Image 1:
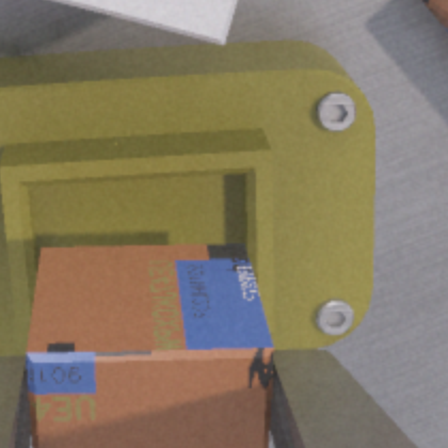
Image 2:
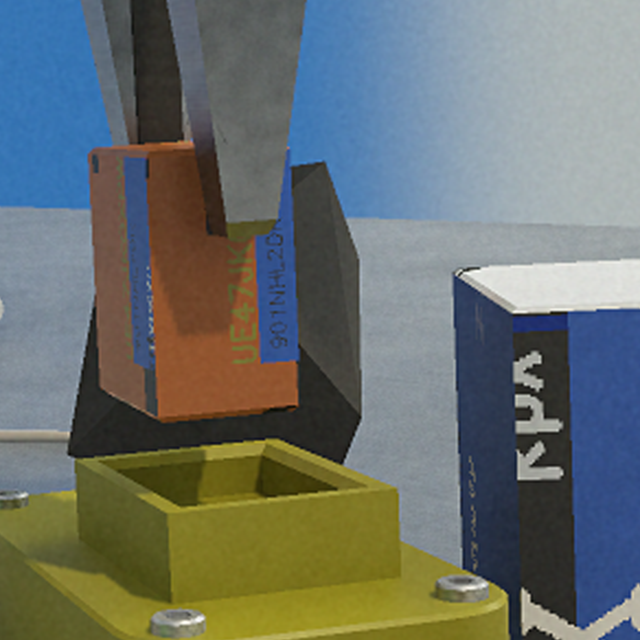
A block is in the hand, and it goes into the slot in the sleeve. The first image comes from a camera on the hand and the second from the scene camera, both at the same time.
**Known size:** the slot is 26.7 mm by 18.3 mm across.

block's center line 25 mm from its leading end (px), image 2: [184, 167]
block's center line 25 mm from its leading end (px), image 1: [150, 410]
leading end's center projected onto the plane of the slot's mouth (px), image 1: [142, 274]

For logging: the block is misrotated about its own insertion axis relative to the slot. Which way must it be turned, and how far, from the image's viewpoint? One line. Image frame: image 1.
counterclockwise 2.5 degrees

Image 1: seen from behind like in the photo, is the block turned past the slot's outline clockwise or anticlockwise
clockwise
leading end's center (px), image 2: [196, 401]

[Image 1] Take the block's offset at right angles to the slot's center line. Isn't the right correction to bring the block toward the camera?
Yes

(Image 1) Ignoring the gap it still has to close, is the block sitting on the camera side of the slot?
No
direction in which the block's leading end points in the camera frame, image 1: [-0.01, -0.39, 0.92]
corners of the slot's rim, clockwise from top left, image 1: [26, 189], [246, 176], [249, 312], [40, 325]
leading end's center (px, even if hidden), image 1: [143, 302]
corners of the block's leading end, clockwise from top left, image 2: [107, 393], [225, 382], [292, 410], [163, 422]

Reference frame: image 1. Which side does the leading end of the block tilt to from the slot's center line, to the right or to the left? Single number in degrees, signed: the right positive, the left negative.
0.0
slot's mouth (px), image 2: [226, 473]
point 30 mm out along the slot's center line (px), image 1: [148, 368]
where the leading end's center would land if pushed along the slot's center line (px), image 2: [199, 475]
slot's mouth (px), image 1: [141, 252]

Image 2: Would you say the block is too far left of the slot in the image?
Yes

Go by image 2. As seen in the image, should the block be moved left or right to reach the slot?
Right
